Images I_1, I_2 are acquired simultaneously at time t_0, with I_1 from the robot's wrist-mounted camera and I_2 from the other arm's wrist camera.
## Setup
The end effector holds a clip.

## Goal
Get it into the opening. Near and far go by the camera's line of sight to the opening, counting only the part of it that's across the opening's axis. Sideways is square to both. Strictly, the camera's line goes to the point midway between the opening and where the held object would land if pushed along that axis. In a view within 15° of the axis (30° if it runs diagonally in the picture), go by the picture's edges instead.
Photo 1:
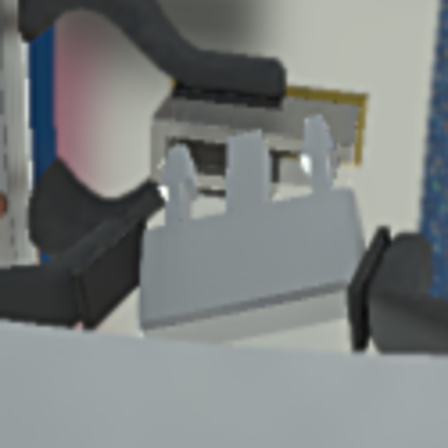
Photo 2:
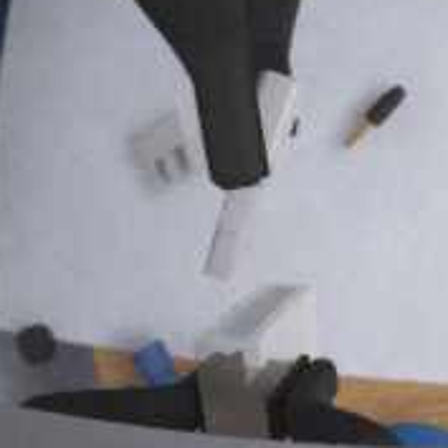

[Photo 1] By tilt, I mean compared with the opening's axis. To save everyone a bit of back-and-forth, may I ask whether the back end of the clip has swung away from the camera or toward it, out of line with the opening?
Away
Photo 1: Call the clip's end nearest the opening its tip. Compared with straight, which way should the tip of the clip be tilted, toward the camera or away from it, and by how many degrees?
Away from the camera, 14°
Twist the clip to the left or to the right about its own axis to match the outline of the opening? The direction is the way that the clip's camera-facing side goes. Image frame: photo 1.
right
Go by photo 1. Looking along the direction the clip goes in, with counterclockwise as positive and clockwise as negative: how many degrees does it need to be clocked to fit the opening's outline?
-17°
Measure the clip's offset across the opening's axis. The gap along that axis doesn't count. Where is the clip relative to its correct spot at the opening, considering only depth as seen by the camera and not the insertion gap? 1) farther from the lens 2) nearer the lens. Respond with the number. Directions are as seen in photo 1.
2
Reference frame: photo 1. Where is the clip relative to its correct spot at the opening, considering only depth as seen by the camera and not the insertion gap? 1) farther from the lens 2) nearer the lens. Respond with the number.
2
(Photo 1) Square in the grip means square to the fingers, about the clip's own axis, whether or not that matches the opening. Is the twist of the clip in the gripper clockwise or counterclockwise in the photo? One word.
counterclockwise
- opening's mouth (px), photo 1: [248, 163]
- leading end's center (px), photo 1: [248, 142]
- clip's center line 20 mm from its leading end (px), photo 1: [250, 230]
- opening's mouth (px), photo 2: [260, 308]
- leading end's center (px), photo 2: [224, 266]
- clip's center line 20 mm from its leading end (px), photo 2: [253, 171]
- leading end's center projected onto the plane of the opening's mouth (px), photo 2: [227, 305]
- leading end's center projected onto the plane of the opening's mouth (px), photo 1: [256, 124]
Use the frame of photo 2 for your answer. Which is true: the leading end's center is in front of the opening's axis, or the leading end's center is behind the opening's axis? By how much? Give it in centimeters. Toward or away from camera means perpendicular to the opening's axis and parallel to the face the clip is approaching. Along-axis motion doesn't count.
0.40 cm behind
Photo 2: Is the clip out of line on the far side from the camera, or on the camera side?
On the far side from the camera, 4.0 mm.
